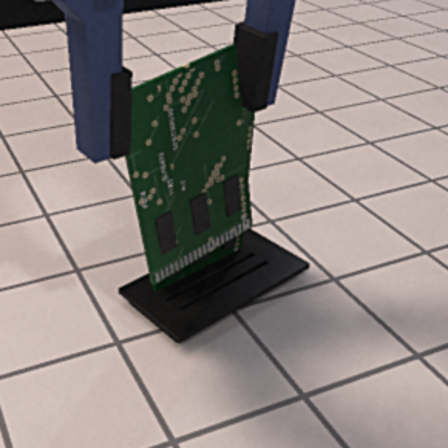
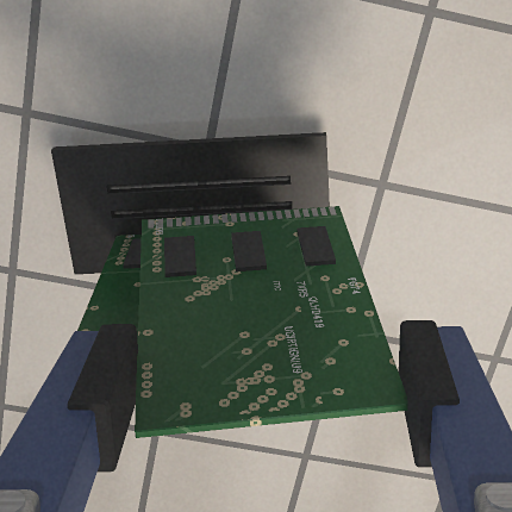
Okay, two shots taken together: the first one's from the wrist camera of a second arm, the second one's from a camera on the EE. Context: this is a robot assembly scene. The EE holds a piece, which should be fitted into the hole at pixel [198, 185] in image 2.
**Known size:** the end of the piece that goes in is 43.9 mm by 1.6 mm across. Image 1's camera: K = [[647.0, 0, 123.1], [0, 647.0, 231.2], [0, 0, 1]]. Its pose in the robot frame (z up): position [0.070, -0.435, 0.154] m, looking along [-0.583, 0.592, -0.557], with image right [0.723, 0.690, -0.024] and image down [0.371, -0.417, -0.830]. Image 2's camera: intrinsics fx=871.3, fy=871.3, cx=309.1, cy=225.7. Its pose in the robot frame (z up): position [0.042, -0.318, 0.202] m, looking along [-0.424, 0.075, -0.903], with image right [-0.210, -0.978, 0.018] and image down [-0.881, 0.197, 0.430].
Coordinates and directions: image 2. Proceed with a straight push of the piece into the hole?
No. Swing the piece's back end 8° left and 4° to the near side, pivoting on its leading end. Twist it 3° counterclockwise, as seen from its back end. Shift the piece 11.1 mm left and 2.9 mm to the far side. Then push it straight in.
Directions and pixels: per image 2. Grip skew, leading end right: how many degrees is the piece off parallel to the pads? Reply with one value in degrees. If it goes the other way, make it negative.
-7
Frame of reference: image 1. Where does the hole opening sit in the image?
(224, 284)
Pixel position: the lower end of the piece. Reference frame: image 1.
(203, 253)
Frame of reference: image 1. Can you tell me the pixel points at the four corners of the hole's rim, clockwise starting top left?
(177, 308), (264, 260), (268, 262), (180, 310)
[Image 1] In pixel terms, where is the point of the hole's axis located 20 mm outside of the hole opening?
(228, 239)
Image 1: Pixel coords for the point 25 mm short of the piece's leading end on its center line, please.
(194, 190)
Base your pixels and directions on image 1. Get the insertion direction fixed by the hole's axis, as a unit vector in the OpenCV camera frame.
[0.02, 0.83, 0.56]
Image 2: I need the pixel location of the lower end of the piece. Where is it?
(242, 215)
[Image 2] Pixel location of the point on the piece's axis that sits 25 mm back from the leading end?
(252, 278)
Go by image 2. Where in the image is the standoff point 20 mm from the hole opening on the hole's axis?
(190, 219)
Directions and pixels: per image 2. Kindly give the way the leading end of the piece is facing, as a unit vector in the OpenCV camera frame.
[-0.15, -0.51, 0.85]
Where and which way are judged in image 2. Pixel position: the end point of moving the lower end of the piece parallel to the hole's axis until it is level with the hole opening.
(246, 182)
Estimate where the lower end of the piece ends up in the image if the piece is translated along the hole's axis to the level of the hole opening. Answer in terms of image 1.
(201, 297)
